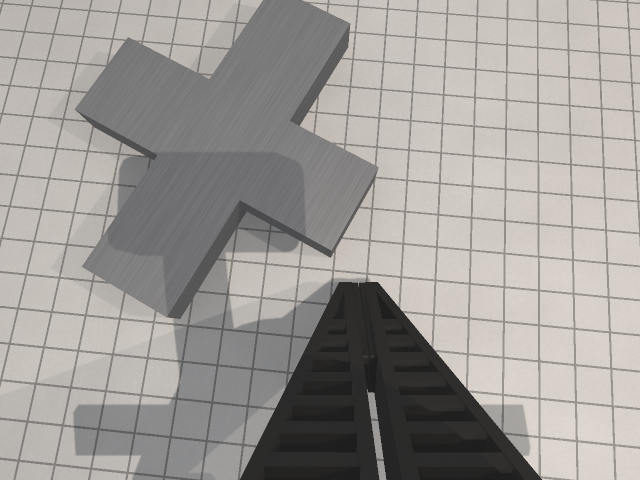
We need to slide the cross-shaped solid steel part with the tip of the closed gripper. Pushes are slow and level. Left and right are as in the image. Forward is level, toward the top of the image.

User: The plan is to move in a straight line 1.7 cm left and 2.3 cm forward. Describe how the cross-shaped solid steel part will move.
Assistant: It slides along with almost no turn.

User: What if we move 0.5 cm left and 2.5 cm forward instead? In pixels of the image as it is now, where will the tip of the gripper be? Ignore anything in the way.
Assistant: [338, 212]

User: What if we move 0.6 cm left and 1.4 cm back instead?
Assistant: [336, 346]

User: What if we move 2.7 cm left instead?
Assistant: [262, 297]

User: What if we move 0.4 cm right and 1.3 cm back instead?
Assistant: [372, 344]

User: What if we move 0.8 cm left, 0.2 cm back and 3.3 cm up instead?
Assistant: [331, 294]

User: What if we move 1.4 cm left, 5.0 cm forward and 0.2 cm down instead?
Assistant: [311, 138]
